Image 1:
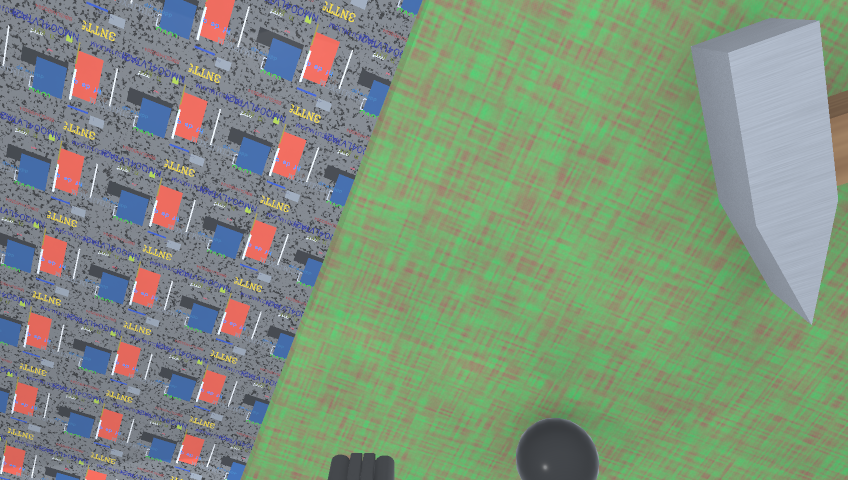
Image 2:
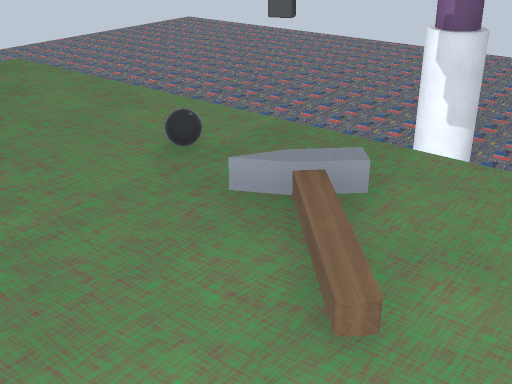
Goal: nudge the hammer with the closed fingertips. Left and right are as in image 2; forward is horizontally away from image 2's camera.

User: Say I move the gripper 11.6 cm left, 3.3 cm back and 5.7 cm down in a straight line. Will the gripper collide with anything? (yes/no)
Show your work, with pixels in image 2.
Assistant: Path of the gripper's tip: (281, 16) to (140, 94)
Height above the table: 9.7 cm to 4.0 cm
Nothing is in the way.
Answer: no
